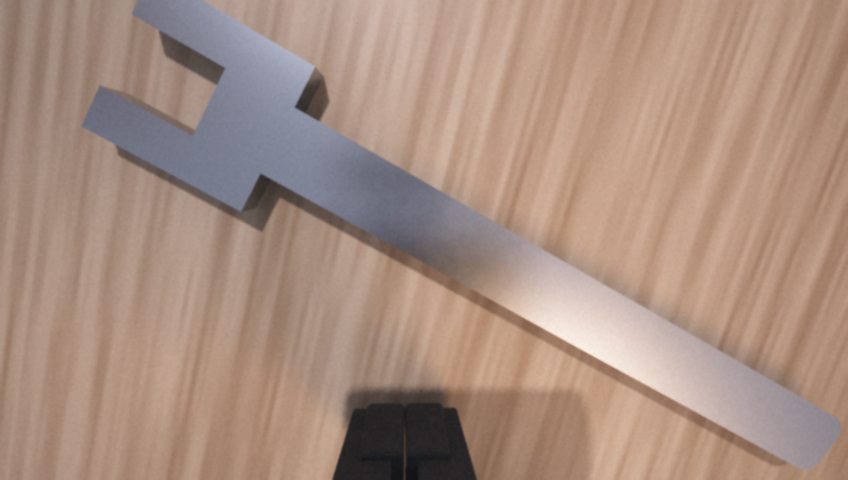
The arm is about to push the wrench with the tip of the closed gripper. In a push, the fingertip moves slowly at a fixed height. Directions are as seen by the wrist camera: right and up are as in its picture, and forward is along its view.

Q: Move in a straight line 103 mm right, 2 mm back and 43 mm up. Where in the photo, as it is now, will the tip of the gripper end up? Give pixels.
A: (846, 248)

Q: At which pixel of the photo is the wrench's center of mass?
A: (473, 248)

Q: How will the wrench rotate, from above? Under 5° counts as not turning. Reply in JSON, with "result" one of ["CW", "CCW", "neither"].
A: {"result": "CCW"}
